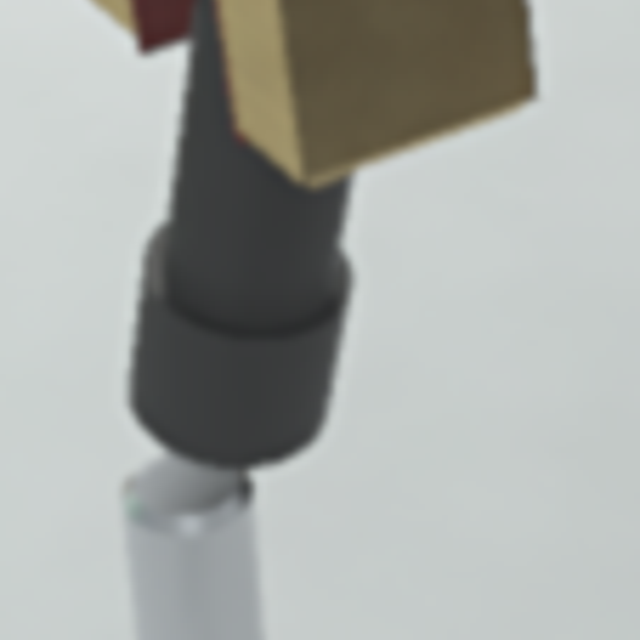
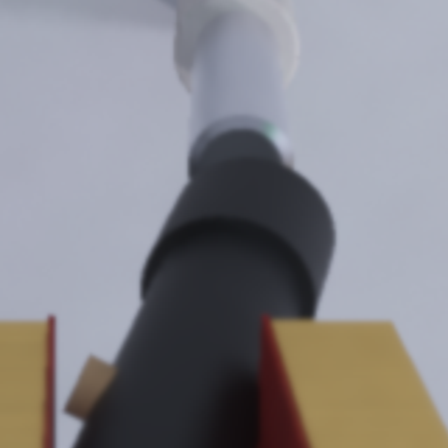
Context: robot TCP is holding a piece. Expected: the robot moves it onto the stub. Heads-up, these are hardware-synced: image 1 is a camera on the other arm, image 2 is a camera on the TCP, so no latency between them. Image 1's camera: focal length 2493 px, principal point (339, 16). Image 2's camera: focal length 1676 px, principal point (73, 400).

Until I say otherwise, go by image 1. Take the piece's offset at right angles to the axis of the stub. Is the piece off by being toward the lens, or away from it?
Away from the lens, 3.3 mm.
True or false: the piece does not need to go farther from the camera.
True
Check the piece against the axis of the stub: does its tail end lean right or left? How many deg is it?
right, 9.6 degrees
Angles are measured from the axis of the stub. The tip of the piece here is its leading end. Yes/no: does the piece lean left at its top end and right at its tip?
no
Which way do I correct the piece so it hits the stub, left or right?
left
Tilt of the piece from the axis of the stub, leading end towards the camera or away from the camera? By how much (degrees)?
away, 7.5 degrees
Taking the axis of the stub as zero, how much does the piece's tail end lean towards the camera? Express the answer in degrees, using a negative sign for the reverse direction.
7.5
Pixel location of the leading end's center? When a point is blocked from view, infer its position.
(228, 398)
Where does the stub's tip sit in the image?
(186, 481)
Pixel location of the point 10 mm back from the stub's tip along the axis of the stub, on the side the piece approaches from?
(178, 389)
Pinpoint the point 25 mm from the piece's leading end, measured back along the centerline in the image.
(262, 177)
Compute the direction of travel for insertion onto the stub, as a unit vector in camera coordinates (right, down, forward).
[0.04, 0.88, 0.47]
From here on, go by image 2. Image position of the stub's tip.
(240, 170)
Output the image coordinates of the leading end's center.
(252, 233)
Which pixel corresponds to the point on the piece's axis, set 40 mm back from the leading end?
(175, 426)
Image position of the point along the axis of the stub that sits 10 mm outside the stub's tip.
(242, 199)
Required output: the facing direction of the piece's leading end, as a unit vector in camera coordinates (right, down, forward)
[0.26, -0.51, 0.82]
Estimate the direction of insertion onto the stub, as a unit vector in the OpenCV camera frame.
[0.08, -0.43, 0.90]
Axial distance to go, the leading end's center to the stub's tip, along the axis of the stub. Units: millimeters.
6.0 mm
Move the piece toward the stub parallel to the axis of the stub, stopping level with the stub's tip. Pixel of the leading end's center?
(251, 215)
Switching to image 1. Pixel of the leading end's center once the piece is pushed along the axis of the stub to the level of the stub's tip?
(232, 453)
